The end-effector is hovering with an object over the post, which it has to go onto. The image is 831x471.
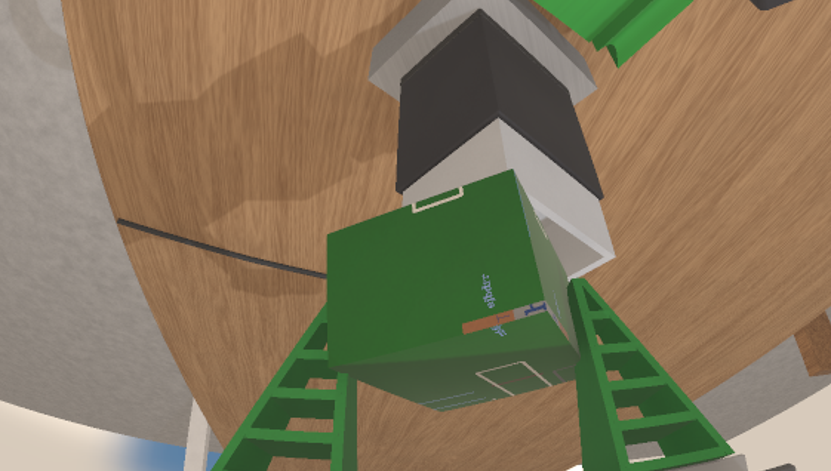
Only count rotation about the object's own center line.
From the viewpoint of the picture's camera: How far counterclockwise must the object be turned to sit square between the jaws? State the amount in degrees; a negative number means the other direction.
-26
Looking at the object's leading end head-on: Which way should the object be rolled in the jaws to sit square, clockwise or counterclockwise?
counterclockwise
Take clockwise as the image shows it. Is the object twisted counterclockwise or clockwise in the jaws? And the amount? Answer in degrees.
26 degrees counterclockwise
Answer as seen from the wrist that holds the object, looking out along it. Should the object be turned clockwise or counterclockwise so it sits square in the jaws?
clockwise
